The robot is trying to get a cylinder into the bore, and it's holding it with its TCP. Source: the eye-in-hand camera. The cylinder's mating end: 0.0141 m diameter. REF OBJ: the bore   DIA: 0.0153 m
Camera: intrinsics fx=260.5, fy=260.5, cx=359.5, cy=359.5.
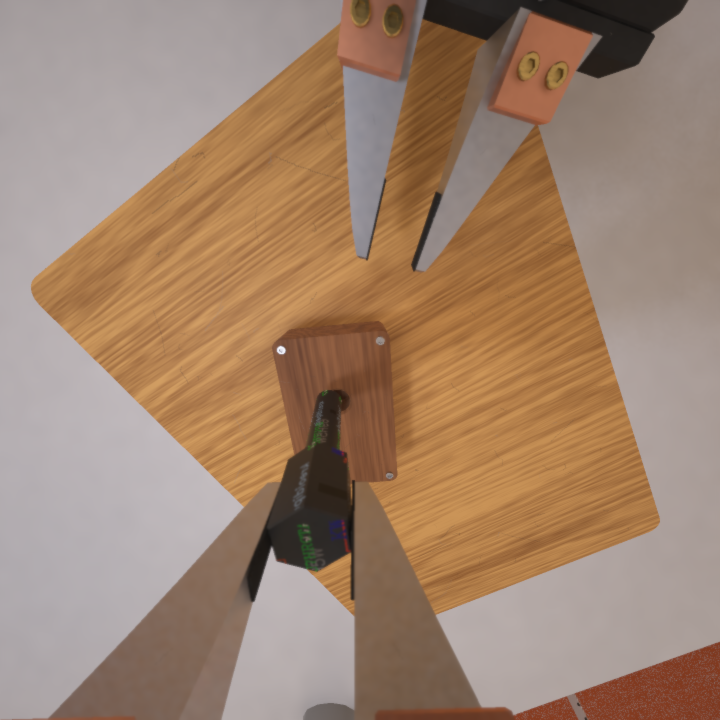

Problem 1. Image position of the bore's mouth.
(337, 402)

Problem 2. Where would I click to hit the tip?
(328, 401)

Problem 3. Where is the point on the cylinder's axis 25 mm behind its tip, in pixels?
(325, 425)

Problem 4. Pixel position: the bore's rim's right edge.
(350, 403)

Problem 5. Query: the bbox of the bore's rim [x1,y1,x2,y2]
[325, 390, 350, 413]

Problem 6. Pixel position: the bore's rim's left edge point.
(325, 400)

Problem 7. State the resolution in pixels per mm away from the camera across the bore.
1.5

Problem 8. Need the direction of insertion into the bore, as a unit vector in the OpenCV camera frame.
[-0.02, -0.32, 0.95]

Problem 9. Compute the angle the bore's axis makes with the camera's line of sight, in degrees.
28.3

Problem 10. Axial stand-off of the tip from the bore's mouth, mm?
10.6 mm

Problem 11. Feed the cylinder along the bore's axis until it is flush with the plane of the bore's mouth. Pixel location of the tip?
(330, 392)

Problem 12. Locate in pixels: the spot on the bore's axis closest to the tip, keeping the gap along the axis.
(336, 410)

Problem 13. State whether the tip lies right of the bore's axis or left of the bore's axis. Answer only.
left

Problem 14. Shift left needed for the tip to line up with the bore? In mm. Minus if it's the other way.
-5.3

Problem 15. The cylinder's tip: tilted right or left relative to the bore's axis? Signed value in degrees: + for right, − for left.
-1.9

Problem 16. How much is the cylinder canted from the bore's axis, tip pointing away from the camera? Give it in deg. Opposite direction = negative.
1.4

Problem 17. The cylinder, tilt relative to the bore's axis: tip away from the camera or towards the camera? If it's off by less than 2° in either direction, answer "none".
none

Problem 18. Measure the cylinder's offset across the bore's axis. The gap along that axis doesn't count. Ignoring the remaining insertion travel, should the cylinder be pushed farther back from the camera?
Yes.

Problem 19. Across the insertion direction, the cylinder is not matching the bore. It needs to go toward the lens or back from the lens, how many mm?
Back from the lens, 5.4 mm.

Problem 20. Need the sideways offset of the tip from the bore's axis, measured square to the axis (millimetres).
7.5
